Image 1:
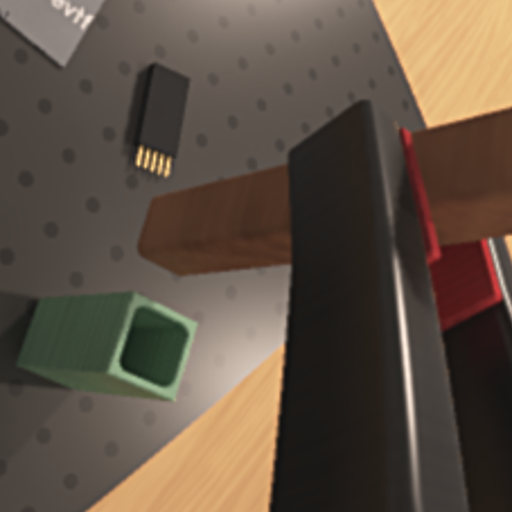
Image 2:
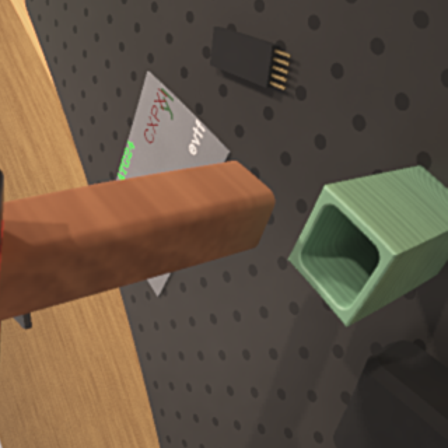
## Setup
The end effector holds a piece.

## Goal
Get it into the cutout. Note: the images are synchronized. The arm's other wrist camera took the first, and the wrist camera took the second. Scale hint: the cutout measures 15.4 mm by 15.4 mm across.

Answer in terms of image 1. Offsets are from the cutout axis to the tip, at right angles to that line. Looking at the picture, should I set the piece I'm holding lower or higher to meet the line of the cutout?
lower
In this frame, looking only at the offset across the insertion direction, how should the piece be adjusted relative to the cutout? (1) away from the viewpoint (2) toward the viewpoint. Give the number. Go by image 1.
2
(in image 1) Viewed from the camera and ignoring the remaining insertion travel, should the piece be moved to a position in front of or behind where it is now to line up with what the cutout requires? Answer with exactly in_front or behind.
in_front
